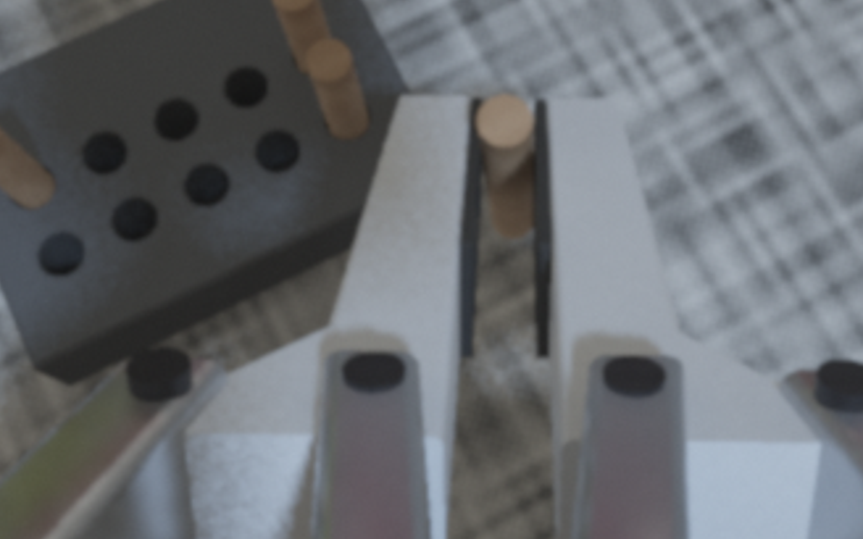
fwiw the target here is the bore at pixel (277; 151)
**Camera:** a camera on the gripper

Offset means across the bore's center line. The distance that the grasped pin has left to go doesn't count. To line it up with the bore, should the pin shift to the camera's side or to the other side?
the other side

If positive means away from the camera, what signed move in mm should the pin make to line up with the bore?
+21.0 mm

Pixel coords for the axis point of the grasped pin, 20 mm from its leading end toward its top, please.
(508, 167)

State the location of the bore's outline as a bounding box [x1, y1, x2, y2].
[255, 129, 300, 172]

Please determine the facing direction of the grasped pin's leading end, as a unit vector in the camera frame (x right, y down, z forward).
[0.02, 0.31, 0.95]

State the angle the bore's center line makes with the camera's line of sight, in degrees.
20

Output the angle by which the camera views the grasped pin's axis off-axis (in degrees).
16

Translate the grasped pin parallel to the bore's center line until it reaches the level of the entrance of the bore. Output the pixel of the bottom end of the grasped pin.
(512, 242)
